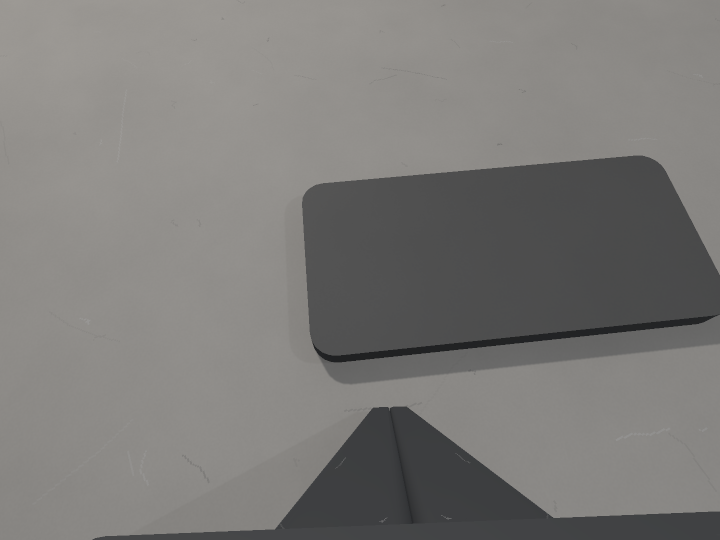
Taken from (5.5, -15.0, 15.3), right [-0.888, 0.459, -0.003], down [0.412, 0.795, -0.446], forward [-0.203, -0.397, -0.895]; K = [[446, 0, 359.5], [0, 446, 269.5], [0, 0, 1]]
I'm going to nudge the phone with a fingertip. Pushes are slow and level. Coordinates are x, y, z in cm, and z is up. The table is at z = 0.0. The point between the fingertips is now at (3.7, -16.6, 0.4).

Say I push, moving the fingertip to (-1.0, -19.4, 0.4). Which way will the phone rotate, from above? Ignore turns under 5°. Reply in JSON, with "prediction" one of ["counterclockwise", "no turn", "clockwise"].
{"prediction": "clockwise"}

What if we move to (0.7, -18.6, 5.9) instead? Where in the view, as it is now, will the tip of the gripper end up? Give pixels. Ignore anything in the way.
(468, 242)
